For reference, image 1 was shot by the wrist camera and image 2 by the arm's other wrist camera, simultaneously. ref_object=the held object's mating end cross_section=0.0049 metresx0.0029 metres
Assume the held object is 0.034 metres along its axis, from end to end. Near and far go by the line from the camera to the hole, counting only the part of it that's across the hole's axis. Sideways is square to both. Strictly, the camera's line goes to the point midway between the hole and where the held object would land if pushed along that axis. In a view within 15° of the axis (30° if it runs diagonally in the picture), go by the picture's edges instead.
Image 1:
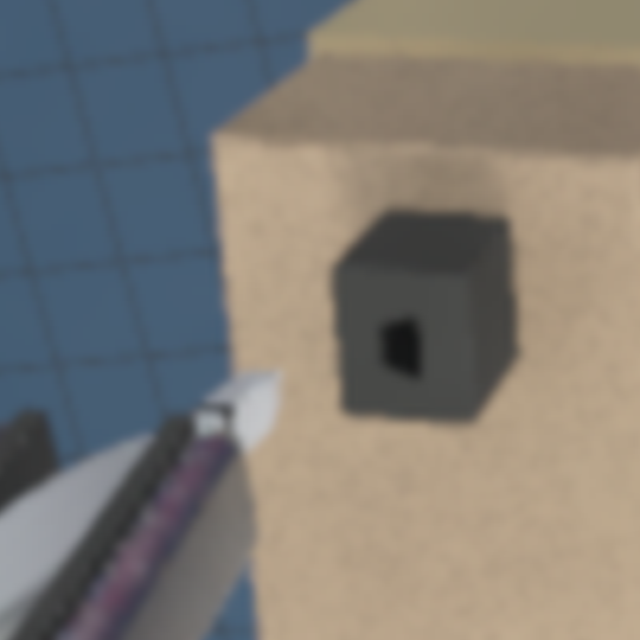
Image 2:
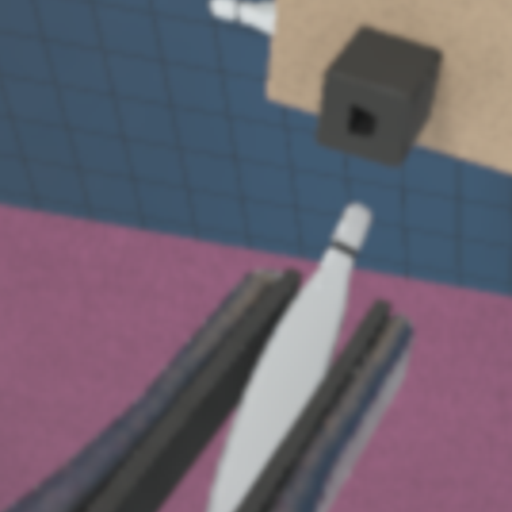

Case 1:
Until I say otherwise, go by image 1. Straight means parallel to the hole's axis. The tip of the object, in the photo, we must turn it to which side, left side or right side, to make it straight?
left

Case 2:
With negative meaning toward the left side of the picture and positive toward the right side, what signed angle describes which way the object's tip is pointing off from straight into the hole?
+7°

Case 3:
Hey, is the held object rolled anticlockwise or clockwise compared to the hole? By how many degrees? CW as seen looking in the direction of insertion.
Unclear from this view: probably between 32° clockwise and 3° clockwise. I'd look again from closer, or from another side.

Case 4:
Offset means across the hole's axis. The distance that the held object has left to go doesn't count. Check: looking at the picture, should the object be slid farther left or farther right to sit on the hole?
Farther right

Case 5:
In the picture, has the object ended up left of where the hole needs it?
Yes
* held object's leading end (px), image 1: [266, 388]
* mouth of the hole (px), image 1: [400, 347]
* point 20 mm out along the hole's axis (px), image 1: [265, 512]
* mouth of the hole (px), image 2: [362, 122]
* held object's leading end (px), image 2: [358, 214]
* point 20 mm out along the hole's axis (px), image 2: [274, 252]
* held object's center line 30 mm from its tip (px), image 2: [242, 485]
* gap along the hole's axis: 10.6 mm
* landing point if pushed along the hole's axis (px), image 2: [398, 149]
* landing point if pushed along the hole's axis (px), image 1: [337, 311]

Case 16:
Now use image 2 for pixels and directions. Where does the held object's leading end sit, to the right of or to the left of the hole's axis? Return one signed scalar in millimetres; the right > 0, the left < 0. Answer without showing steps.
5.6

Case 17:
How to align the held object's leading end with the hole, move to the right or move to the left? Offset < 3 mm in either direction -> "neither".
left
